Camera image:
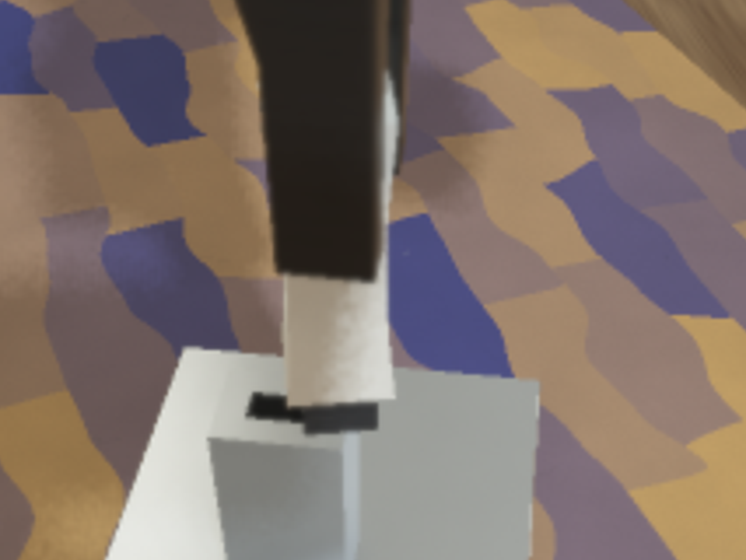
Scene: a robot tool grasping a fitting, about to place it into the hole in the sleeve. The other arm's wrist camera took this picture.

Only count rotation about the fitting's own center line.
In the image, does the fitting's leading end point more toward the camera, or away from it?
away
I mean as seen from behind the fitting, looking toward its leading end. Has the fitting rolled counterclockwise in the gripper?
yes
